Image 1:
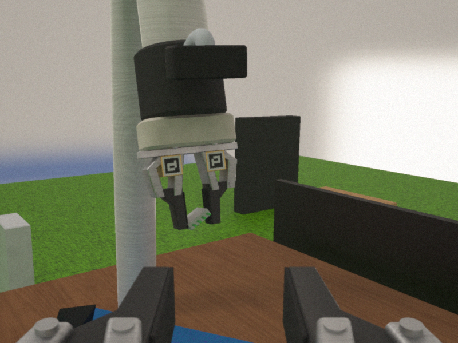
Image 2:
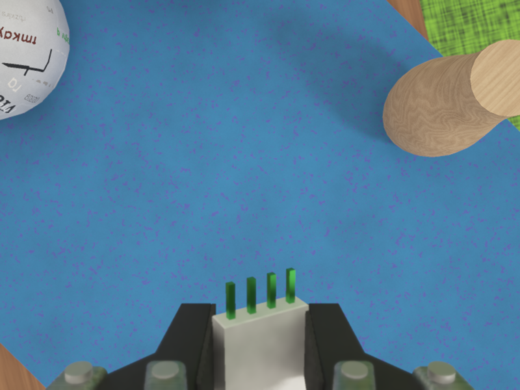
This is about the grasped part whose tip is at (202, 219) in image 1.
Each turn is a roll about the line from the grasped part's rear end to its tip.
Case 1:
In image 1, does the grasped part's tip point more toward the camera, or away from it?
Toward
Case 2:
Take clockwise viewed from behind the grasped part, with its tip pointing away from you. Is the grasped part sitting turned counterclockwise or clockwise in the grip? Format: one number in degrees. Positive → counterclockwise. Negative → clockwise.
-30
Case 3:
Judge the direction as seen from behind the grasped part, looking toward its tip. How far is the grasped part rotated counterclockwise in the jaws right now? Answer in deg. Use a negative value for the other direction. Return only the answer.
-30
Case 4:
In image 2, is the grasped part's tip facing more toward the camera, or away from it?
Toward
